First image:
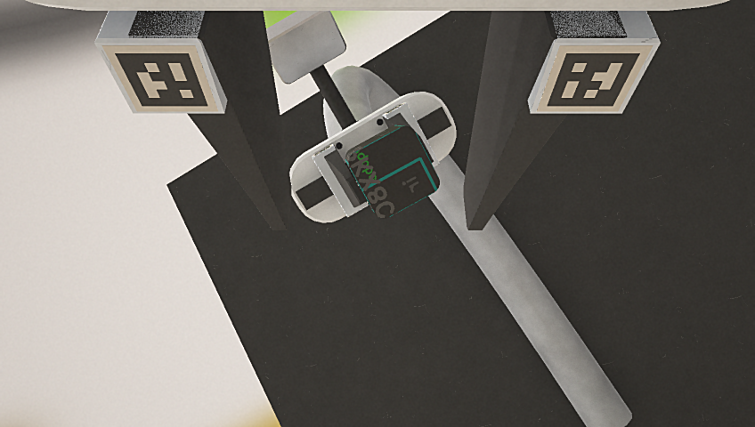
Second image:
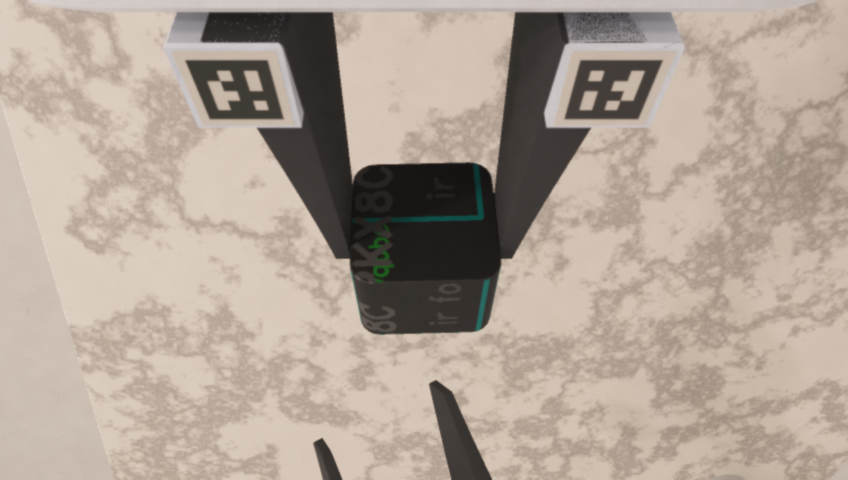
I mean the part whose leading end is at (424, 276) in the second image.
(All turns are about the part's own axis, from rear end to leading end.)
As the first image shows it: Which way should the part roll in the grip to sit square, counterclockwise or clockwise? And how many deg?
counterclockwise, 2°
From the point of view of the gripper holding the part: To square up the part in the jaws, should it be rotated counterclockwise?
no
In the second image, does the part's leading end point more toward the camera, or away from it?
away
